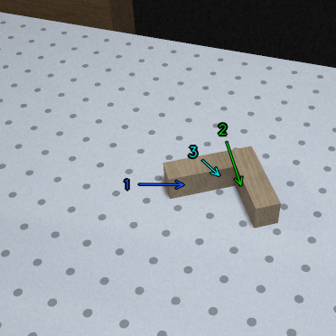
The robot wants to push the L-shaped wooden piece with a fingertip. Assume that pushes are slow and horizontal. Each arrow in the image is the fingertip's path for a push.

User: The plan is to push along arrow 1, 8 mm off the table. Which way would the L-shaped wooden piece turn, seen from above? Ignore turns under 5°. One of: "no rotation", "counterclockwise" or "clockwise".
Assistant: no rotation
